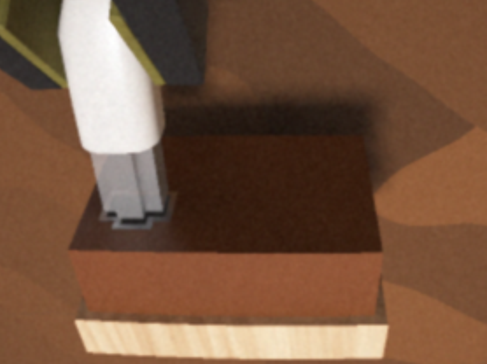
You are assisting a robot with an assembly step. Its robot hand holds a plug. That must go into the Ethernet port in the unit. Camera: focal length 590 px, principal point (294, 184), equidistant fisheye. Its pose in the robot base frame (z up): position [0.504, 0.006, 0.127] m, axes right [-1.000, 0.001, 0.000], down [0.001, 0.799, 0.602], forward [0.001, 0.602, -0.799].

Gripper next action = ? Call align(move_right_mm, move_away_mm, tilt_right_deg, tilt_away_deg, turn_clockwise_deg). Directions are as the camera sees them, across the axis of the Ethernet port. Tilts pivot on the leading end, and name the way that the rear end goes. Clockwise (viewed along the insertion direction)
align(0.1, 0.0, 0, 0, 0)
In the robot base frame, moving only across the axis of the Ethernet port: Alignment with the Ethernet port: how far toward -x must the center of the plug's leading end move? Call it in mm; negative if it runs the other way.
0.1
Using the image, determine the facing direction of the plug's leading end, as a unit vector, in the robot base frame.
[0.00, 1.00, 0.00]
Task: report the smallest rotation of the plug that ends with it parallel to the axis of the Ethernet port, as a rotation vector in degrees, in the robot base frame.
[0, 0, 0]
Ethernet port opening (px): (138, 205)
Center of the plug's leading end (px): (136, 200)
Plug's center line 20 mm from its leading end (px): (119, 111)
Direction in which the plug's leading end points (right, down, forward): [0.00, 0.80, 0.60]
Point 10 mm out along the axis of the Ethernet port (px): (130, 163)
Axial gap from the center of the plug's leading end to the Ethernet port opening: 1.3 mm
